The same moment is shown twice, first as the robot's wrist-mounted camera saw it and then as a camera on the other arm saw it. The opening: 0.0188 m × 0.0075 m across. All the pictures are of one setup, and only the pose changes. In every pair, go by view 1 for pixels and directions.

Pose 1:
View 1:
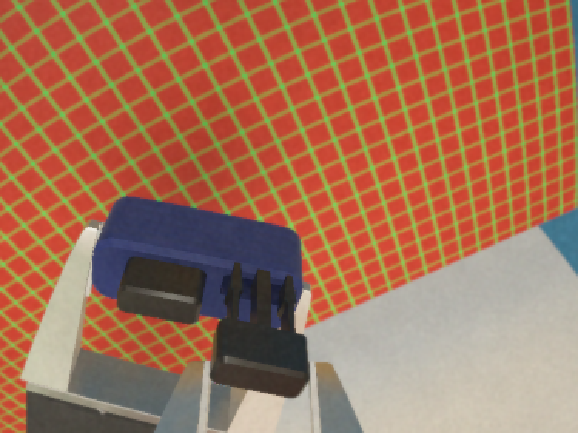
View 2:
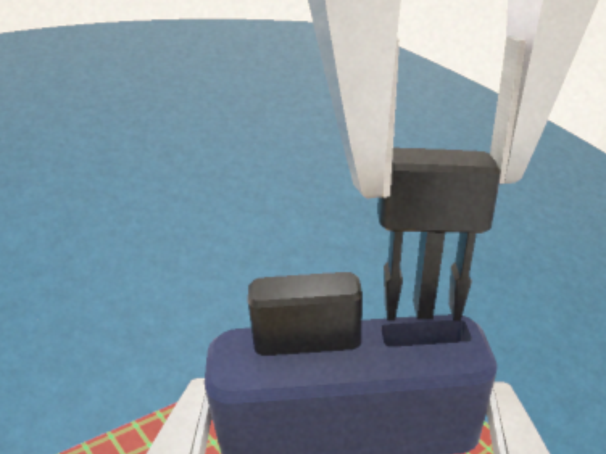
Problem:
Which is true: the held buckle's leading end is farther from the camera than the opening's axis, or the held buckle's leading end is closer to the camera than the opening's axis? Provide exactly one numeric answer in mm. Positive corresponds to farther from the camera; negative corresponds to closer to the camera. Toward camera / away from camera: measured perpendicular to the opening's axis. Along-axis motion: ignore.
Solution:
-6

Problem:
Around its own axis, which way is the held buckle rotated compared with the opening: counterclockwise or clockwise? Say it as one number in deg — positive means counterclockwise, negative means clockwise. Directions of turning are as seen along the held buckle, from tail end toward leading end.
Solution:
-4

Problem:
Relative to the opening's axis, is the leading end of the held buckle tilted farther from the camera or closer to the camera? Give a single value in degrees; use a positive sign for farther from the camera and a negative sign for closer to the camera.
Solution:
0

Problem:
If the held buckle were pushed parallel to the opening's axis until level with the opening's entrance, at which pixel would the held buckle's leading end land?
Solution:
(260, 275)

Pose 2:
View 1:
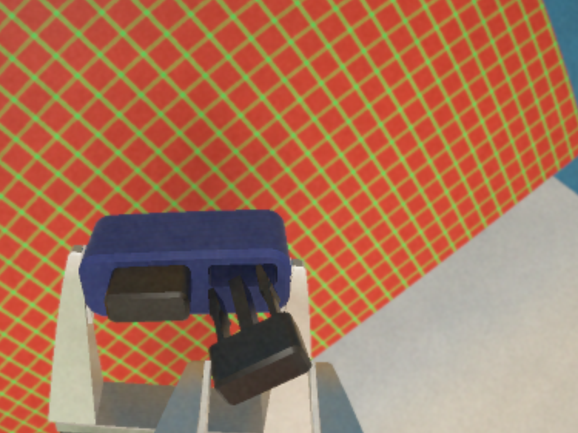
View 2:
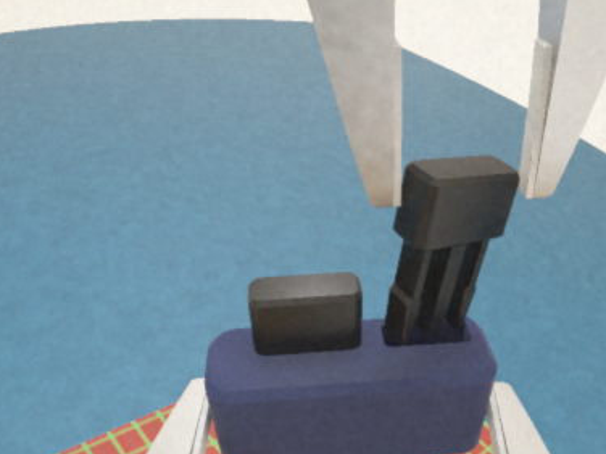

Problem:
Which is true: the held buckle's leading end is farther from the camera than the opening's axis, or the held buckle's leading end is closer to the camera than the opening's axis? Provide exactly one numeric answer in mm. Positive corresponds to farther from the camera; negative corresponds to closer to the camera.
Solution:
+1

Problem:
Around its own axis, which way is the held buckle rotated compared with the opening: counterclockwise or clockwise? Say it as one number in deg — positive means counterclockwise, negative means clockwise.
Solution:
+25

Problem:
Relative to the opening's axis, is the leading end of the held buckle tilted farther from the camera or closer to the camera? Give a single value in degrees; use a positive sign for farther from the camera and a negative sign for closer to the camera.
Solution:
0

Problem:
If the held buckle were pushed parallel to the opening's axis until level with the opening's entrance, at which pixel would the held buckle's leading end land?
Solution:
(239, 279)

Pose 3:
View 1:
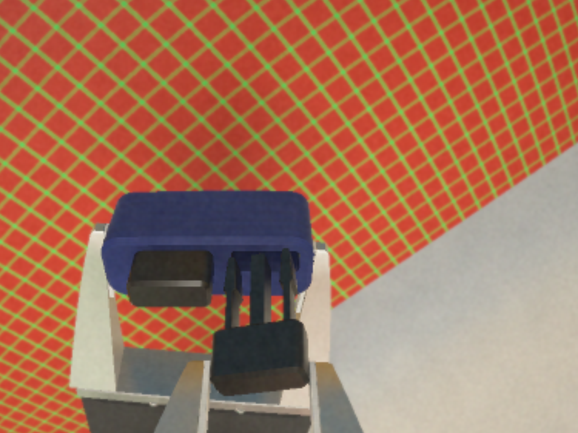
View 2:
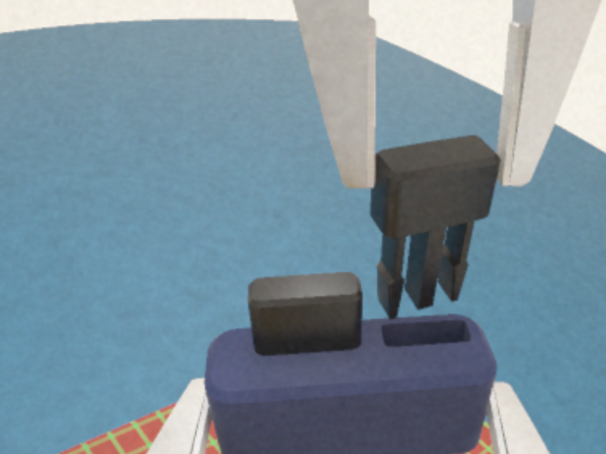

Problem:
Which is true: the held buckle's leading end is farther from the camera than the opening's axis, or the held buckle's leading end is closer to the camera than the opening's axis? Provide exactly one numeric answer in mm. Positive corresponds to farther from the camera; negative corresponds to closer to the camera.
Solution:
-5

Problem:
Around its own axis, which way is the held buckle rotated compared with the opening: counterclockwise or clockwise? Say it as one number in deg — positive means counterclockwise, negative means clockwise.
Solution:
+16

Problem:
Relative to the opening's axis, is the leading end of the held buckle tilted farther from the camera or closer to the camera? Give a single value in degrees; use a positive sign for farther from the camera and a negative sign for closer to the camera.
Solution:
-9

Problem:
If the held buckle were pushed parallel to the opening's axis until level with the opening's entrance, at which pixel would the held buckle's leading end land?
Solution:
(261, 247)

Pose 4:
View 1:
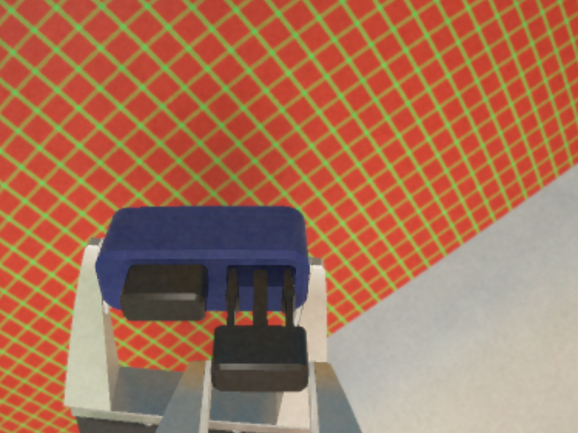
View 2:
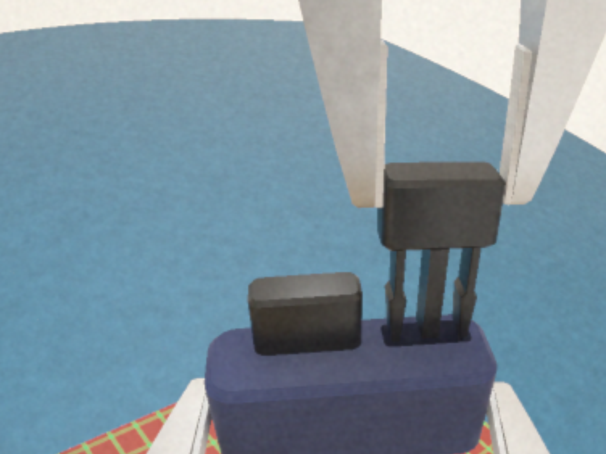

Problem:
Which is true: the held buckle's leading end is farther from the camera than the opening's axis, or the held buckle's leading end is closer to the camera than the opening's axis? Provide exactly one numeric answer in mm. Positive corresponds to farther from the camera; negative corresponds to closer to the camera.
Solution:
0

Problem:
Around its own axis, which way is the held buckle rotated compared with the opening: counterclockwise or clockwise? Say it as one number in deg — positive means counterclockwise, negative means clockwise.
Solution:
0

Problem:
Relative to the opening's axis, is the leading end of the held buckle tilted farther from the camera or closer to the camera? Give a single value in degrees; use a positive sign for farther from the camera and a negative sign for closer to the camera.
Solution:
0

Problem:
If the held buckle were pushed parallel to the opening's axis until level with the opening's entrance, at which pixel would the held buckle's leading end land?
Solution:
(260, 275)
